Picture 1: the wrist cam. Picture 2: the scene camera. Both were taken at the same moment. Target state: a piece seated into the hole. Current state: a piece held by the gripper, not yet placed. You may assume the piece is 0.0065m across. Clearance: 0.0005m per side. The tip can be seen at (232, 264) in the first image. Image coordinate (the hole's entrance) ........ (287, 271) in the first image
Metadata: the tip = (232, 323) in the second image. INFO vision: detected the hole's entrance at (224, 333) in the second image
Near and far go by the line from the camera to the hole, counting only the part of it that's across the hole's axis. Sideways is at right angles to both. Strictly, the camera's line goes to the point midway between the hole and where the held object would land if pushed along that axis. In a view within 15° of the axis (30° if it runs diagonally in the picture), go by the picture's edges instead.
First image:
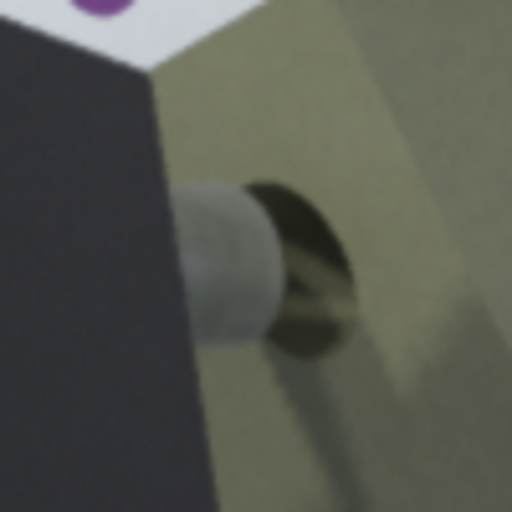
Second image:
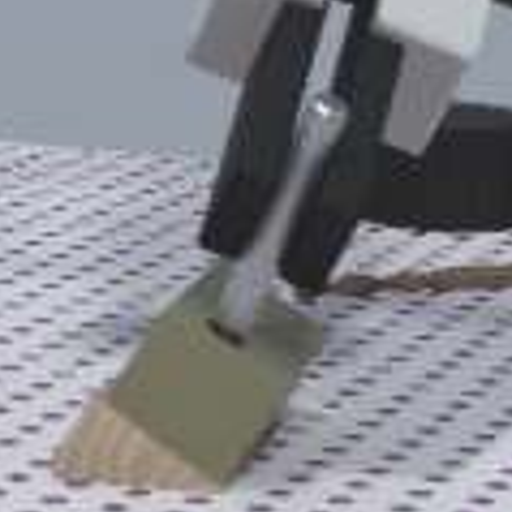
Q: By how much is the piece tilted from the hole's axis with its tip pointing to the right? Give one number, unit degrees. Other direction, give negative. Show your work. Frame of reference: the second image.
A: Tip at (232, 323)
30 mm back along its center line: (300, 170)
If it were straight, that would be at (333, 174)
The difference has a component of 29.7 px to the left
At about 6.3 px/mm, that's 29.7 / 6.3 = 4.7 mm
Its tail end leans asin(4.7 / 30) = 9° that way, so its tip points to the right
Answer: +9
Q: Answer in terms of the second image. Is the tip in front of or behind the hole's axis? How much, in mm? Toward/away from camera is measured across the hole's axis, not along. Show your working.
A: The second image: tip at (232, 323), hole at (224, 333)
The first image: tip at (232, 264), hole at (287, 271)
Let g be the gap along the axis, d the offset away from the second image's camera, and s the offset to the right in the second image
s ≈ 0.1 mm
In the second image it looks 2.0 mm out along the axis: 0.96 g + 0.28 d = 2.0
In the first image it looks -1.1 mm across the axis (down is positive): 1.0 d + 0.06 s = -1.1
Solving: g = 2.4 mm, d = -1.1 mm
Answer: 1.1 mm in front
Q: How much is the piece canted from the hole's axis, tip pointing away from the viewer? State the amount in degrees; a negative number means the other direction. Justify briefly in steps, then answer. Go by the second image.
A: If it were straight, the piece would be seen about 74° from end-on
It's seen about 62° from end-on
Its tail end leans 74 - 62 = 12° toward the viewer, so its tip points away from the viewer
Answer: +12
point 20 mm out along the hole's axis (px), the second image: (292, 234)
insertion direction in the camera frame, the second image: [-0.54, 0.83, 0.16]
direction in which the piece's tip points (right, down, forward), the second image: [-0.35, 0.87, 0.34]
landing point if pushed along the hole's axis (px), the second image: (224, 335)
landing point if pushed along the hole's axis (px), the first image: (273, 246)
